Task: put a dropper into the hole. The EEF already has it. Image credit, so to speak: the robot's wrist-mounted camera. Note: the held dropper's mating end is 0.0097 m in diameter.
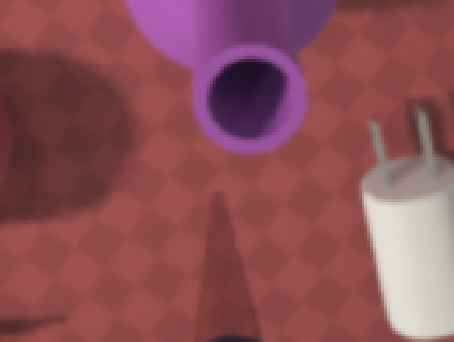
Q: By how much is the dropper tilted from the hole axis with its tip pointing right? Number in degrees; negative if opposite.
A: 0
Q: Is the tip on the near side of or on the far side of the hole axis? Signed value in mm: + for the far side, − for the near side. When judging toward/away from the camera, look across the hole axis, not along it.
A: 0.4
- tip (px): (217, 196)
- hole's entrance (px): (250, 98)
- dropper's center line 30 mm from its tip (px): (226, 320)
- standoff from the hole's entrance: 31.6 mm
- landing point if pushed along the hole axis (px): (212, 105)
